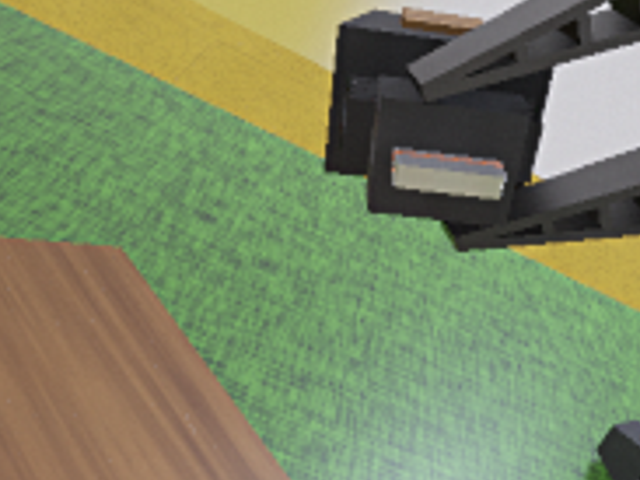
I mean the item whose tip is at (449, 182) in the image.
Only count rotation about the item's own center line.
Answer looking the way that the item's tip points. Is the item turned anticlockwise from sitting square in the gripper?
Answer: Yes

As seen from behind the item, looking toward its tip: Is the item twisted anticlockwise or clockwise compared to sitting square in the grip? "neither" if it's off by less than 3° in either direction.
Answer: Anticlockwise

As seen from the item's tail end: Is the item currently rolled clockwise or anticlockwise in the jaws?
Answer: Anticlockwise

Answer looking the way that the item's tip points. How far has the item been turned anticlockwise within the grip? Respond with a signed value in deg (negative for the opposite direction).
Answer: 20.7
